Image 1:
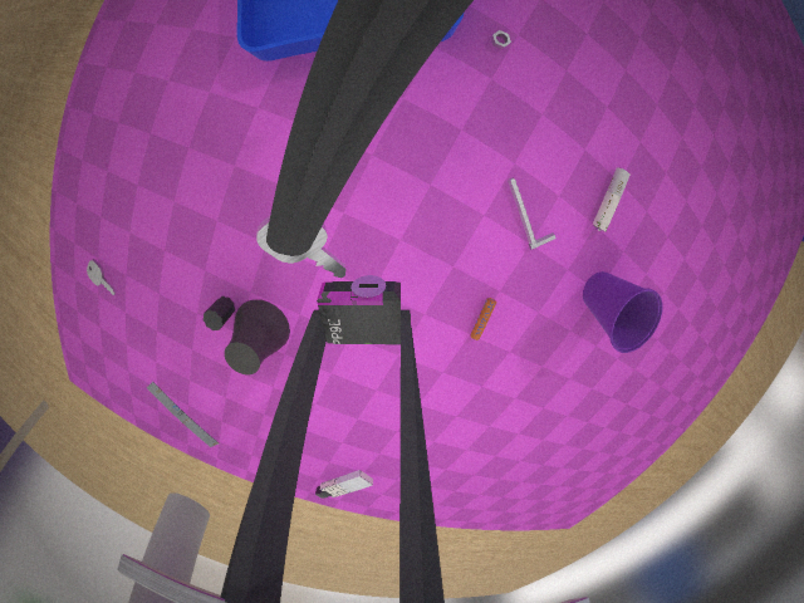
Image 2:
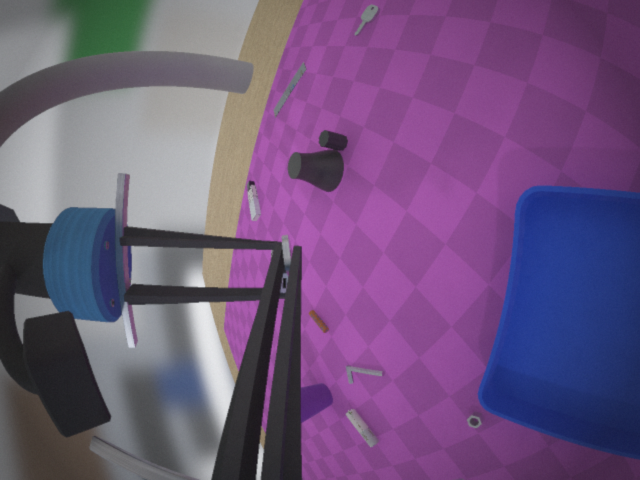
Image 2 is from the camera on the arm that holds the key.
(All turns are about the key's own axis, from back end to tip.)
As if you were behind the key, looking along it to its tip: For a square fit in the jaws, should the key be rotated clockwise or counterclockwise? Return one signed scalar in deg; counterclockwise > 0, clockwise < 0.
-10

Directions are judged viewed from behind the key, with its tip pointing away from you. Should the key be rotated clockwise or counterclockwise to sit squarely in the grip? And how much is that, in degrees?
clockwise, 10 degrees

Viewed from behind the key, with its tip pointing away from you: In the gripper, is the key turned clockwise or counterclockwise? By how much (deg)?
counterclockwise, 10 degrees
